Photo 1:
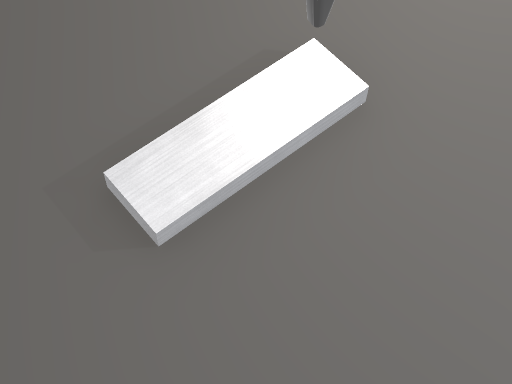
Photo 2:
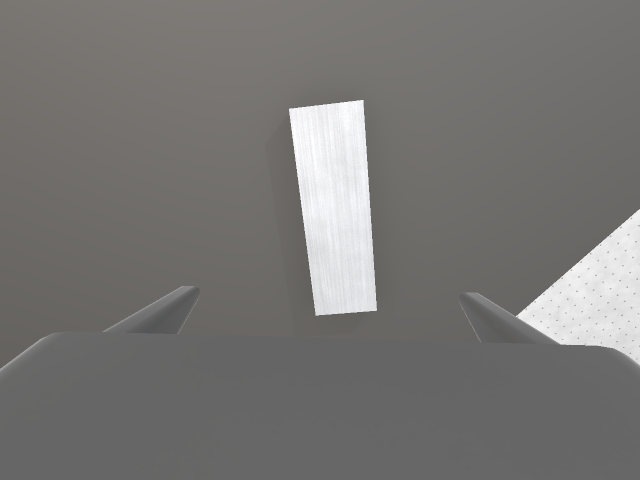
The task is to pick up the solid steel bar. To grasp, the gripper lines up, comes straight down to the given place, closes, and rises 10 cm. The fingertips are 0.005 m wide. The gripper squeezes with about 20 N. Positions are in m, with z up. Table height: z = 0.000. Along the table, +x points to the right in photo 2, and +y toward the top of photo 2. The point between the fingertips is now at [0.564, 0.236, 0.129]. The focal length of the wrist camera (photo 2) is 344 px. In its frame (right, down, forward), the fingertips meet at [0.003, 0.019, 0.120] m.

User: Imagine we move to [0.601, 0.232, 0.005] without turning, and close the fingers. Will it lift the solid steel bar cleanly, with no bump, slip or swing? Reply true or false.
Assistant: false

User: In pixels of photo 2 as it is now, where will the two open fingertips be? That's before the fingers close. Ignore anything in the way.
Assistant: [318, 214] and [450, 216]

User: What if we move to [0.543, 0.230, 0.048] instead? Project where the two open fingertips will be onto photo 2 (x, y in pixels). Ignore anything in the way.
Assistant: [215, 235] and [370, 238]
